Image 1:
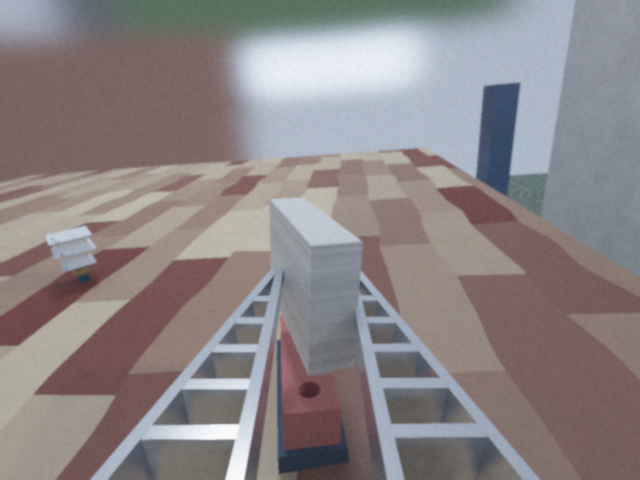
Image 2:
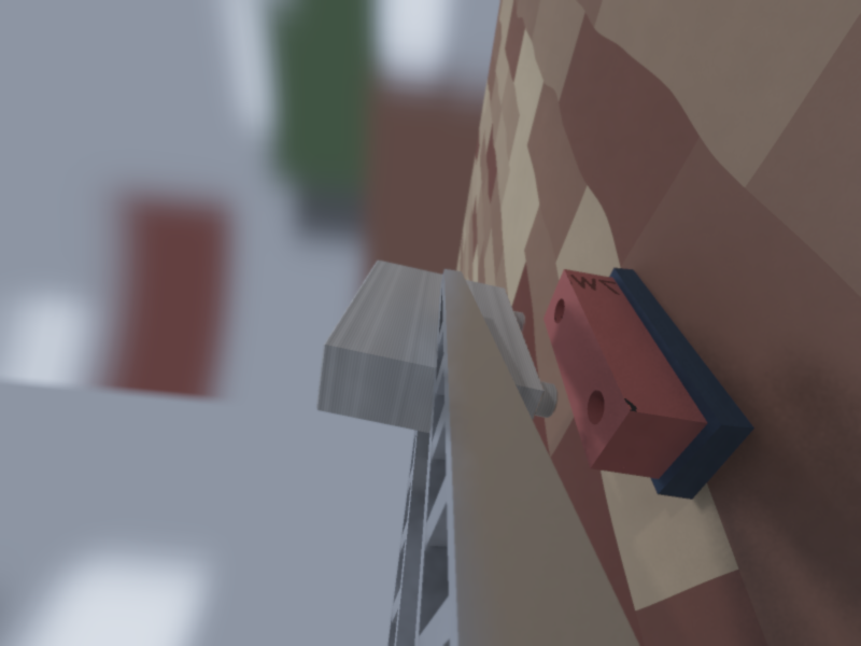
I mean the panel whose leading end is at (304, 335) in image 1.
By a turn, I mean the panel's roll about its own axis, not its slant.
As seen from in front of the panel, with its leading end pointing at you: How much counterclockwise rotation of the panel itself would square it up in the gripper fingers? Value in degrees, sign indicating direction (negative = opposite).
18

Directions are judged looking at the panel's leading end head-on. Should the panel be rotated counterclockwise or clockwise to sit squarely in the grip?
counterclockwise
